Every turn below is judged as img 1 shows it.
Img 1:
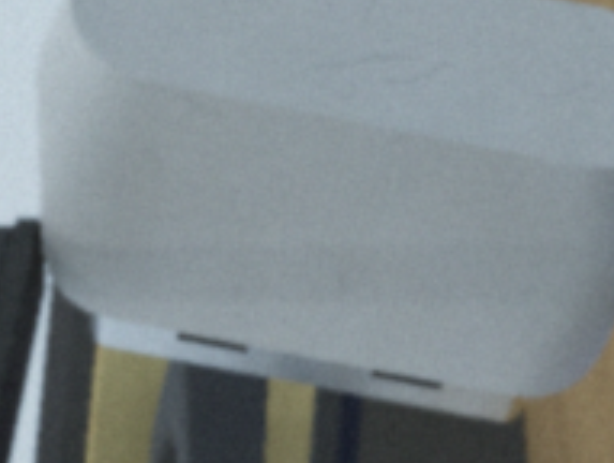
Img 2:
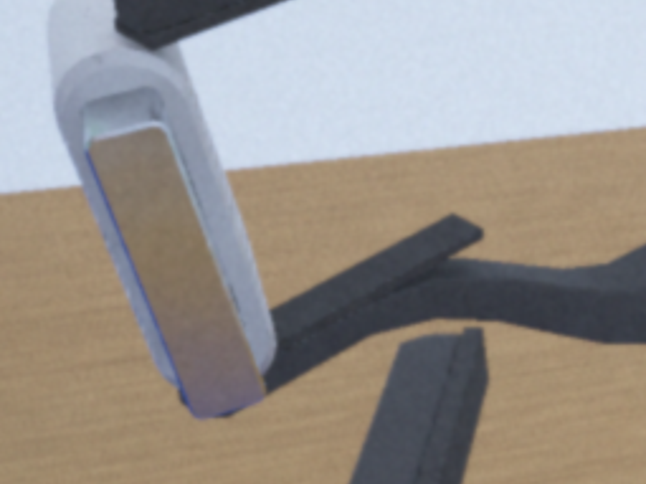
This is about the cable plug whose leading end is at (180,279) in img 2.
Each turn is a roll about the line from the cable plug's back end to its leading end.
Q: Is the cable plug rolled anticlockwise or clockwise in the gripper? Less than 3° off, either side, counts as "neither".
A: Clockwise
